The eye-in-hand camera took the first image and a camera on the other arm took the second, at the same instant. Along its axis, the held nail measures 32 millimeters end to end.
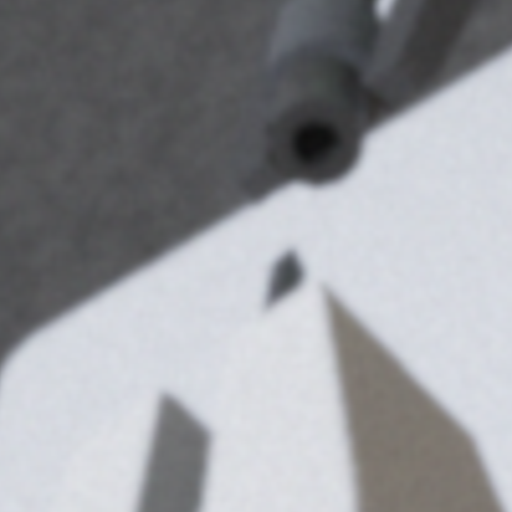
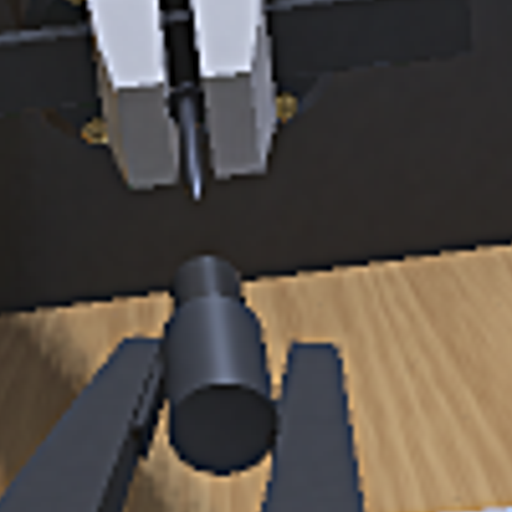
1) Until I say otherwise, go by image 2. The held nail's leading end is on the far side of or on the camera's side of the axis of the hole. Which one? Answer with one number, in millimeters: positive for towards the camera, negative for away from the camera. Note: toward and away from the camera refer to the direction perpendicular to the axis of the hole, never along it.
1
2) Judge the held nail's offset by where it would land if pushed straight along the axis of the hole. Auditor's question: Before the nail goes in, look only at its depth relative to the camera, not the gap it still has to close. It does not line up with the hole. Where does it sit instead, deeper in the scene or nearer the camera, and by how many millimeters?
Nearer the camera, 1 mm
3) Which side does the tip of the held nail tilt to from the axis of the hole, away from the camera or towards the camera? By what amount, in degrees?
0°
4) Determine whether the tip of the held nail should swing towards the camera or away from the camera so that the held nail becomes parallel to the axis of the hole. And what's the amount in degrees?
0°
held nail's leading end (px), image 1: (291, 247)
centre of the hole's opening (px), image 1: (316, 144)
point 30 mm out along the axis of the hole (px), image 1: (295, 304)
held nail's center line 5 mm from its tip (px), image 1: (286, 277)
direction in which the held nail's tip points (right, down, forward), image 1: [0.08, -0.33, 0.94]
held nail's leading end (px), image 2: (195, 198)
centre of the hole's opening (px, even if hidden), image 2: (206, 288)
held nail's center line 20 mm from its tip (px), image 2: (189, 137)
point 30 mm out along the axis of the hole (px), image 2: (193, 181)
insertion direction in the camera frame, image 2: [0.17, 0.45, -0.88]
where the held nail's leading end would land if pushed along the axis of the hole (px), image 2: (205, 280)
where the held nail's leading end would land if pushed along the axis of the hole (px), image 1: (307, 135)
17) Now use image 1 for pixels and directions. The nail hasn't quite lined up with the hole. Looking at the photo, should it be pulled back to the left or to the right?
It should be pulled back to the right.
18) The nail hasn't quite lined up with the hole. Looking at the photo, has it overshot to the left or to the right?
It has overshot to the left.
